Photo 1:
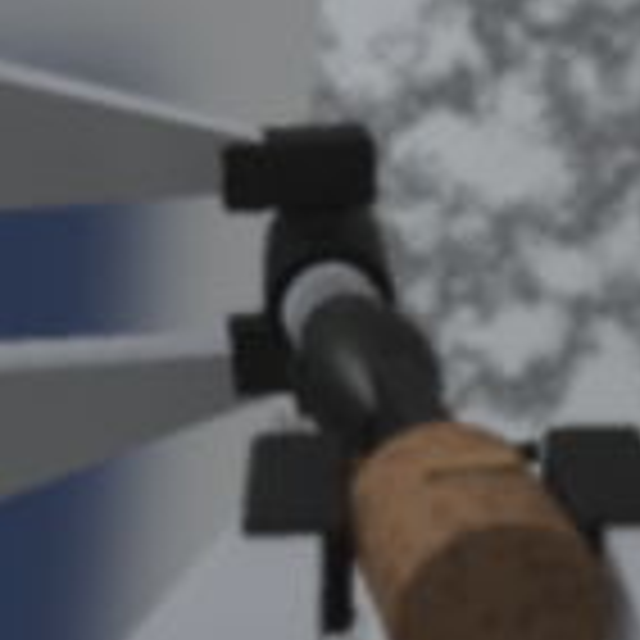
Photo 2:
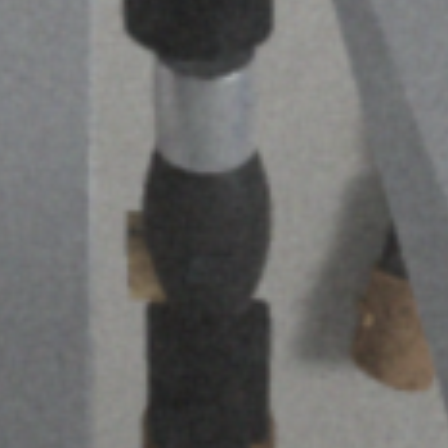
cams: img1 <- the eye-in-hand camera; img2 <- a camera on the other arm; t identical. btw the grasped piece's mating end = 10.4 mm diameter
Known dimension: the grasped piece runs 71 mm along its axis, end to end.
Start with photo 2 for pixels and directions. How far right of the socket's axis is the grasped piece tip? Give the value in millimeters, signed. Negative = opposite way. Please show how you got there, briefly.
Tip at (205, 47), socket at (198, 25)
Gap along the axis ≈ 2.4 mm
Pushed straight in, it lands at (205, 25)
Its miss has a component of 6.7 px right
Scale that way ≈ 10.28 px/mm
Offset = 6.7 / 10.28 = 0.7 mm
Answer: 0.7

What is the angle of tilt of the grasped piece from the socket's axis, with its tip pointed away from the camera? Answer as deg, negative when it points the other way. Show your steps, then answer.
Tip at (205, 47)
30 mm back along its center line: (207, 277)
If it were straight, that would be at (205, 305)
The difference has a component of 25.8 px away from the camera
At about 6.39 px/mm, that's 25.8 / 6.39 = 4.0 mm
Its rear end leans asin(4.0 / 30) = 8° that way, so its tip points towards the camera
Answer: -8
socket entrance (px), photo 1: (330, 306)
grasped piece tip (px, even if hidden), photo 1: (330, 308)
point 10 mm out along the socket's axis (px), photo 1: (333, 337)
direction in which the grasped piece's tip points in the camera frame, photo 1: [-0.16, -0.35, 0.92]
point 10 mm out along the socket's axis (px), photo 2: (198, 115)
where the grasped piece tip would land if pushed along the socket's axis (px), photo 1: (329, 301)

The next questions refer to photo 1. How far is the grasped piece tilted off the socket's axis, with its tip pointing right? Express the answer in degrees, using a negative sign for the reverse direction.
-8

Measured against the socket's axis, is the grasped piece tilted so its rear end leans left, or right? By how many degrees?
right, 8°
